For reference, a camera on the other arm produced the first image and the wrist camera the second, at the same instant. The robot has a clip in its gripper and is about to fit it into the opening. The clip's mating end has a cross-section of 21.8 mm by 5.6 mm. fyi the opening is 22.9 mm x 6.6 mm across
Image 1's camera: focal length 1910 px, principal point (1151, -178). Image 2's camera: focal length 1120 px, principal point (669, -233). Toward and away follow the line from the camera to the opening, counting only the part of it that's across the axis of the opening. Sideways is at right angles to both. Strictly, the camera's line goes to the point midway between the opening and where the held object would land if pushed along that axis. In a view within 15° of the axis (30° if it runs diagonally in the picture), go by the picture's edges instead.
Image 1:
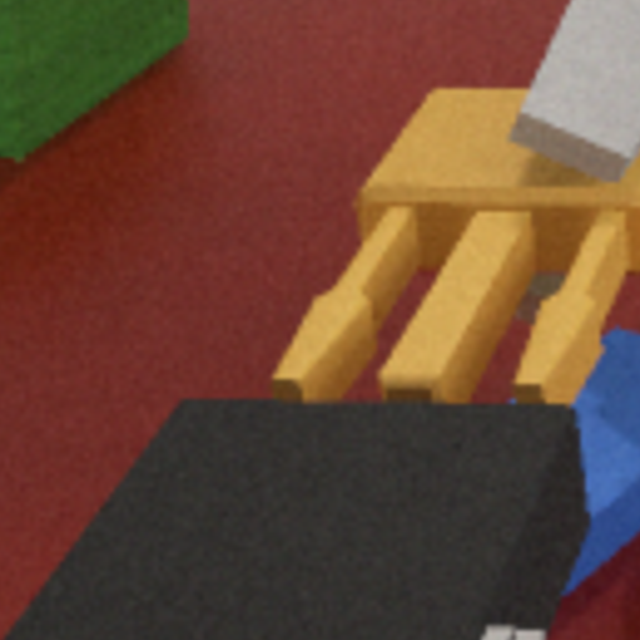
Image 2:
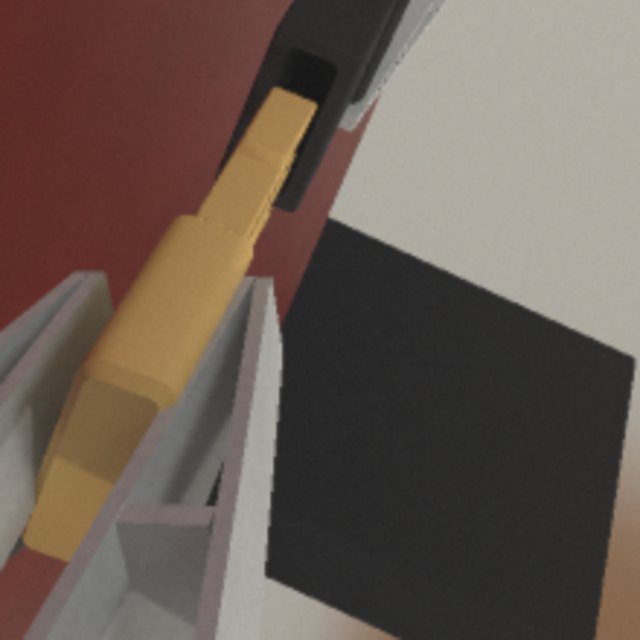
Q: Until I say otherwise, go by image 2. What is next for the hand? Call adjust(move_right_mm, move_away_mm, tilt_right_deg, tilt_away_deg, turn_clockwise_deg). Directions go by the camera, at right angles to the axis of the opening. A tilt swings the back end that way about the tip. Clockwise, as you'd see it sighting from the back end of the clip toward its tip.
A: adjust(-0.2, -0.3, 0, 0, 0)

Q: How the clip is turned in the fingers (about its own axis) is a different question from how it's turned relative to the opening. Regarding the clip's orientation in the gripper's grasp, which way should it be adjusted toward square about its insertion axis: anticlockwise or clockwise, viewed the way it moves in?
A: Anticlockwise

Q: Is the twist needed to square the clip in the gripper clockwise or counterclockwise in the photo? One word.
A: counterclockwise
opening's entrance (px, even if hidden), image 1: (388, 463)
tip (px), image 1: (410, 413)
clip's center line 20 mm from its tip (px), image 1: (499, 254)
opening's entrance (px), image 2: (285, 123)
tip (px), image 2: (270, 154)
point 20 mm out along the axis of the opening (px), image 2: (217, 244)
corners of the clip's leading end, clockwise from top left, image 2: (273, 85), (317, 104), (267, 219), (224, 202)
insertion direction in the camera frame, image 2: [0.05, -0.36, 0.93]
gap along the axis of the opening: 5.2 mm
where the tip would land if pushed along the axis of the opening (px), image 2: (286, 126)
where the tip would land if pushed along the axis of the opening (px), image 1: (383, 461)
